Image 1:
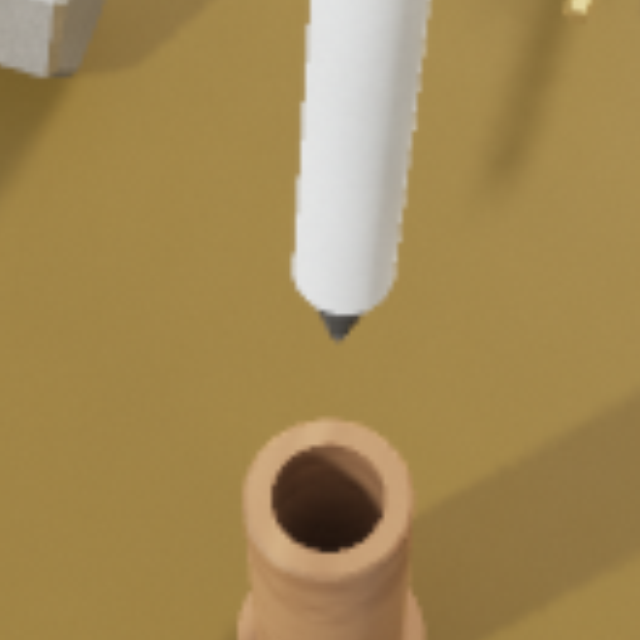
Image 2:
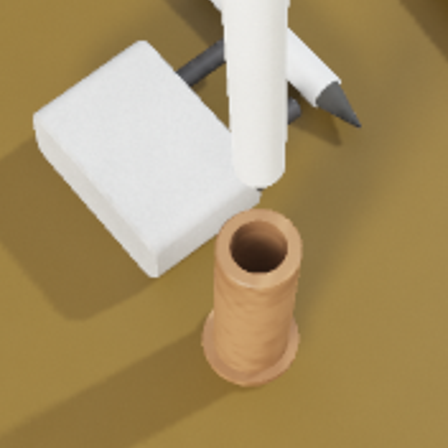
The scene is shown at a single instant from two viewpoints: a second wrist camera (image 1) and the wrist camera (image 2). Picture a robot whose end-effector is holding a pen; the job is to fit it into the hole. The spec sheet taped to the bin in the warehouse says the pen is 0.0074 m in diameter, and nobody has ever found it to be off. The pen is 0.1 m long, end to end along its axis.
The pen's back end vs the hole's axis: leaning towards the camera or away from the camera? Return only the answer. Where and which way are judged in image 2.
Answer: towards

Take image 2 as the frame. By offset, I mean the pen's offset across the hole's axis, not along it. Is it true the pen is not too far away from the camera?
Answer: Yes

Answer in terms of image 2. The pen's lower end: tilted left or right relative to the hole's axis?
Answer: right

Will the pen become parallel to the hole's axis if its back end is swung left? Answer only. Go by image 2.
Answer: no
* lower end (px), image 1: (337, 338)
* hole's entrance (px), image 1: (328, 498)
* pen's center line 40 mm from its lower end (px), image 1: (367, 29)
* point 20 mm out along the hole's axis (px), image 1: (326, 412)
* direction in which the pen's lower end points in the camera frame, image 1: [-0.04, 0.39, 0.92]
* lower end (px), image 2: (260, 189)
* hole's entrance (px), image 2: (258, 247)
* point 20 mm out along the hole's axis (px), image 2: (263, 191)
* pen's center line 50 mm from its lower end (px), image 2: (255, 30)
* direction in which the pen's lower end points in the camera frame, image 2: [0.06, 0.19, 0.98]
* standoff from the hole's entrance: 27.0 mm
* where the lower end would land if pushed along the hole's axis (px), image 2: (253, 264)
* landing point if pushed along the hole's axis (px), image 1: (338, 462)

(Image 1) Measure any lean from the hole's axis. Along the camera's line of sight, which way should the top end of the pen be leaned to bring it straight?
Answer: Toward the camera

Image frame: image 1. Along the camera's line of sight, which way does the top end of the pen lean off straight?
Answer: Away from the camera
